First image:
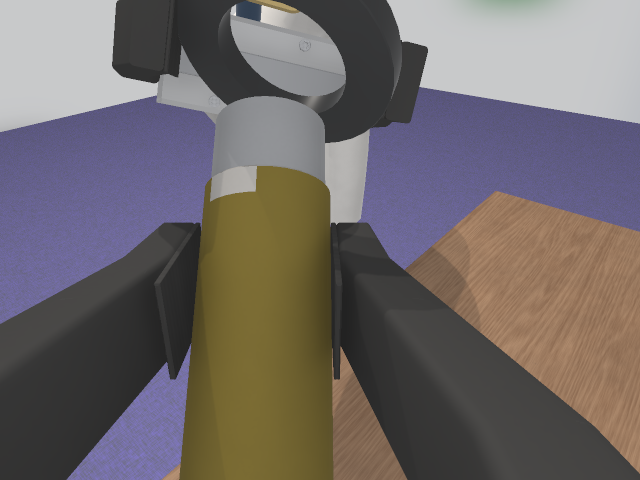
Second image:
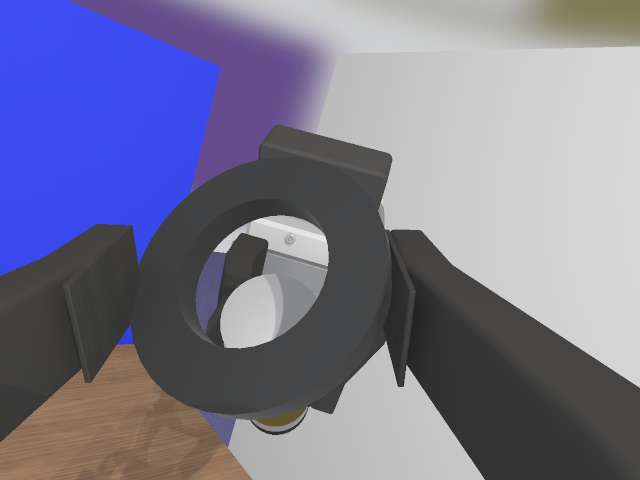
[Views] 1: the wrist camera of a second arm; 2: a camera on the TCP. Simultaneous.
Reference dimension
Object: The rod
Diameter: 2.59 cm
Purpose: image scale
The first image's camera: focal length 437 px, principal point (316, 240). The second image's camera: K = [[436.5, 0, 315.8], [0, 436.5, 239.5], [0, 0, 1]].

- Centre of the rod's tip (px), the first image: (270, 130)
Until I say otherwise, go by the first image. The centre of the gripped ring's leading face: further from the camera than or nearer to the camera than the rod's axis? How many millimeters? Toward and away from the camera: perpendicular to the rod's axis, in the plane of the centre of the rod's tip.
Nearer, 2.1 mm
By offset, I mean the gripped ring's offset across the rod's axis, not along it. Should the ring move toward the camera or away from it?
away
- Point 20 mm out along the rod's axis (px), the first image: (273, 61)
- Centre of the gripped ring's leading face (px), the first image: (281, 64)
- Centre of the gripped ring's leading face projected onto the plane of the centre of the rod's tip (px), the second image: (266, 310)
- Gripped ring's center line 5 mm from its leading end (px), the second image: (254, 271)
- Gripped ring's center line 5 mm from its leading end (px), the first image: (288, 51)
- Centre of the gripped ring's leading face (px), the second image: (264, 281)
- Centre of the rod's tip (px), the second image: (272, 320)
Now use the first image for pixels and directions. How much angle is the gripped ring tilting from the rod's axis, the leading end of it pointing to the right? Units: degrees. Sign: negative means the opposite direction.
-20
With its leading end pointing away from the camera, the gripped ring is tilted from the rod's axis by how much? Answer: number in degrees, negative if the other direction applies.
-5
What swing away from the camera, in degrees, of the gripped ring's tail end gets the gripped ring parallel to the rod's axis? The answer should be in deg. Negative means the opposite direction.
-5
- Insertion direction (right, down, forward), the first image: [0.00, 0.95, -0.32]
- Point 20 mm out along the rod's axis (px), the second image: (270, 286)
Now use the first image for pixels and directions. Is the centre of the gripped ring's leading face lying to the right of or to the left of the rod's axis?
Right
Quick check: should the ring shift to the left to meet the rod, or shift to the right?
It should shift to the left.
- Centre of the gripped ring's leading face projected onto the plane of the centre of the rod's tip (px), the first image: (279, 125)
